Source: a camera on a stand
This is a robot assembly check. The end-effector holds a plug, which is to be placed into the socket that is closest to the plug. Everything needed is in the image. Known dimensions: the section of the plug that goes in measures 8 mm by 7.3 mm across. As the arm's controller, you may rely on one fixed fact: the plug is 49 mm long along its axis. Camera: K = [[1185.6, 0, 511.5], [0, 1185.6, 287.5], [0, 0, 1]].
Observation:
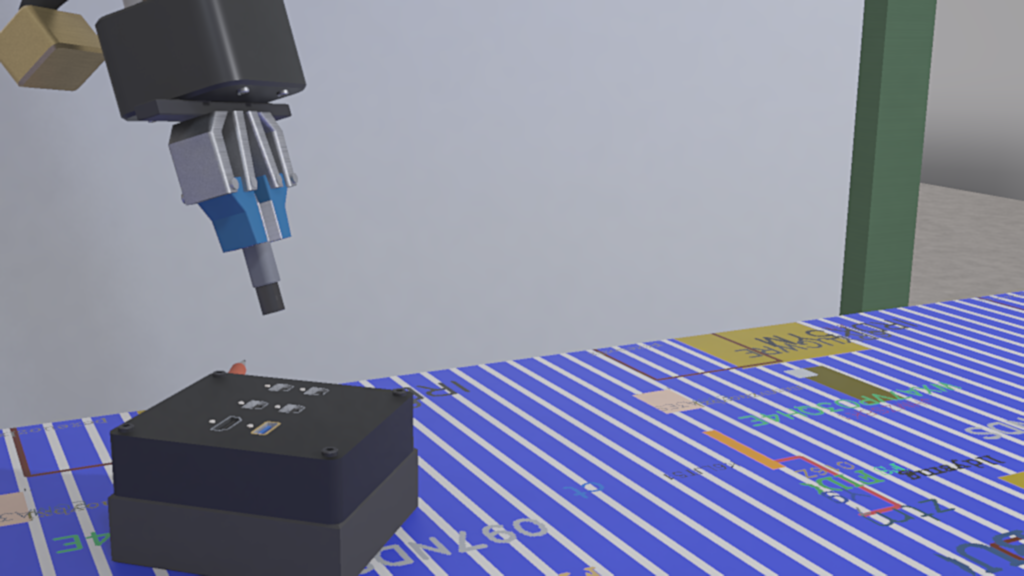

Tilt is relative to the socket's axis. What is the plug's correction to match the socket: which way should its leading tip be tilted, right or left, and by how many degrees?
Left, 13.5 degrees
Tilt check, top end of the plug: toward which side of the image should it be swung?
Right
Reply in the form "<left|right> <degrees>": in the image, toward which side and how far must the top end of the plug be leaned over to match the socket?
right 13.5
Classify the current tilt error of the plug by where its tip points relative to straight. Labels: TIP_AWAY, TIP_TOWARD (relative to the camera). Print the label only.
TIP_TOWARD
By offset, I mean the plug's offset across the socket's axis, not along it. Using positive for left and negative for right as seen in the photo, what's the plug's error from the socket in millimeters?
+2 mm
